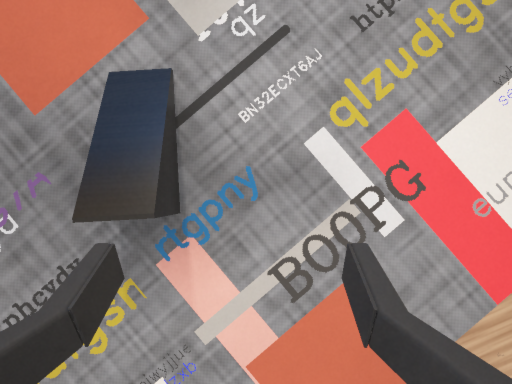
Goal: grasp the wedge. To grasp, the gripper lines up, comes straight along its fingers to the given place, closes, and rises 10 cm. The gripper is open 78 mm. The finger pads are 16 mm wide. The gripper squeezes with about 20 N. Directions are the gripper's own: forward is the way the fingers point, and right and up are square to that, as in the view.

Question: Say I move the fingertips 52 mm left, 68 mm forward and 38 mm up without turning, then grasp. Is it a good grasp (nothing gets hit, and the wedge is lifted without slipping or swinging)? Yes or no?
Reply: Yes

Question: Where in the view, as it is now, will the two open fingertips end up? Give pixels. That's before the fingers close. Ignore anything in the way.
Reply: [52, 106] and [212, 105]

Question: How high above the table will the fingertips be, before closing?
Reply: 15 mm

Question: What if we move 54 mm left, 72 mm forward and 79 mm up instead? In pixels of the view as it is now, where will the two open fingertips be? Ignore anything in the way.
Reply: [20, 7] and [199, 5]

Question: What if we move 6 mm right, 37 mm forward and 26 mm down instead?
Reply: [174, 250] and [332, 249]
